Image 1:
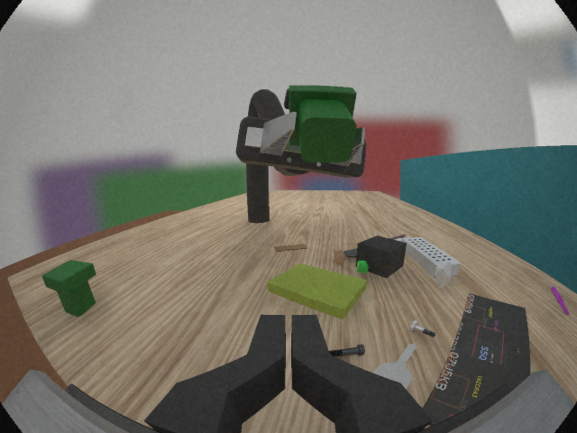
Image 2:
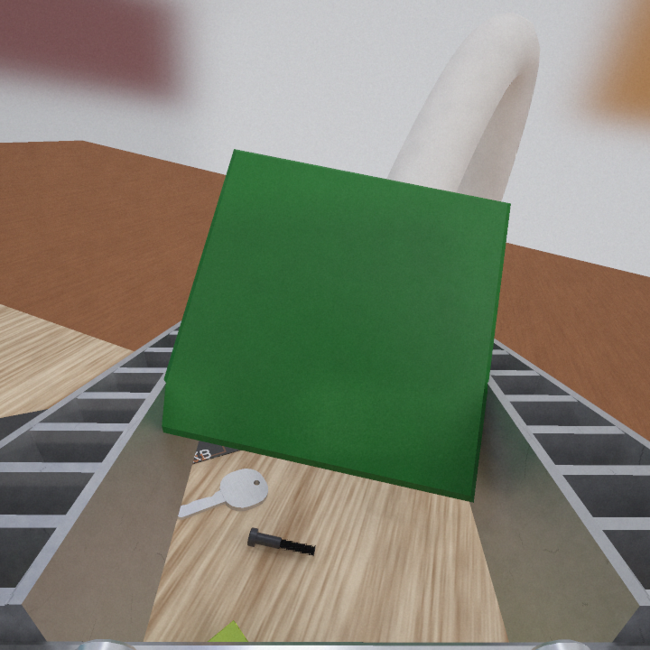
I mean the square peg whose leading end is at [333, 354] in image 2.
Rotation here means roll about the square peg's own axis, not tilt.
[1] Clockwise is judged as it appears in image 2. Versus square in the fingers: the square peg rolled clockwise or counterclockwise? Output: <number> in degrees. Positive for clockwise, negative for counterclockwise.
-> 12
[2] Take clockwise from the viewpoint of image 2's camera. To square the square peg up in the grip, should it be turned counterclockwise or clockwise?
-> counterclockwise
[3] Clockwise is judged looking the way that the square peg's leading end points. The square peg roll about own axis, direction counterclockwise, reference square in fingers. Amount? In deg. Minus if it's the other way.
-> -12
